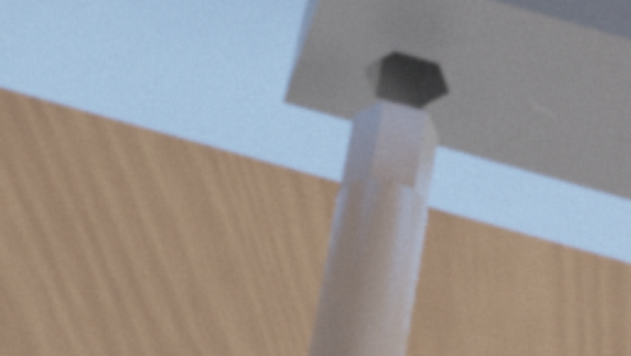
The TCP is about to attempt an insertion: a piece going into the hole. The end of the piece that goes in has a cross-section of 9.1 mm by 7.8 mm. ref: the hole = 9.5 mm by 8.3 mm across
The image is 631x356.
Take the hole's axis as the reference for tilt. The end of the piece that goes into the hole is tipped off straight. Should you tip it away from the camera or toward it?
away

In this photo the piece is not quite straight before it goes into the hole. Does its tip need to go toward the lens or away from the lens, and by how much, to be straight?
Away from the lens, 3°

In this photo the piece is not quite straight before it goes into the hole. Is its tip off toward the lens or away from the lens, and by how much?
Toward the lens, 3°

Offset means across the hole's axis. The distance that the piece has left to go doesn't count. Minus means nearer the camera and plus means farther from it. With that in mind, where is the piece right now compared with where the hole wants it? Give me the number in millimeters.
-1.0 mm

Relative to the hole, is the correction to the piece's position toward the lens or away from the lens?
Away from the lens

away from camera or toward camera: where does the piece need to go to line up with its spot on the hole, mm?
away from camera, 1.0 mm
